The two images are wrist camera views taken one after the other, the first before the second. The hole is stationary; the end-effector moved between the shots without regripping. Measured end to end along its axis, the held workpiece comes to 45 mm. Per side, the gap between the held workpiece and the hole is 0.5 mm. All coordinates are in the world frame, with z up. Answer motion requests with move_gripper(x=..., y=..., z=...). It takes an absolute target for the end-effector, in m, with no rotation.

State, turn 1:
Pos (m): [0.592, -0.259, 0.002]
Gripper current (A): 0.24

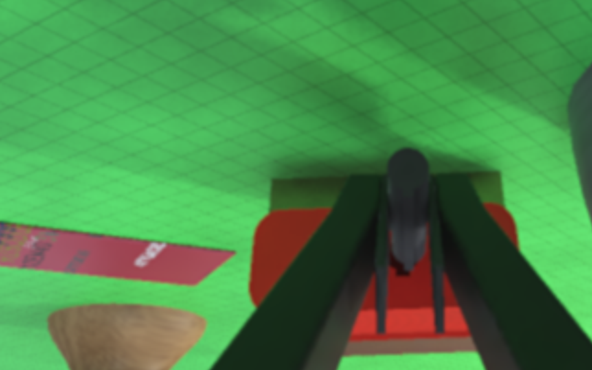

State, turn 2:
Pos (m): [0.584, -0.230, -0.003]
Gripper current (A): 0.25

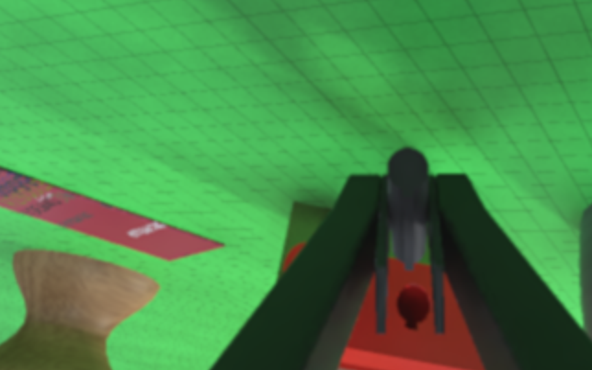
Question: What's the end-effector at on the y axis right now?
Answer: -0.230 m
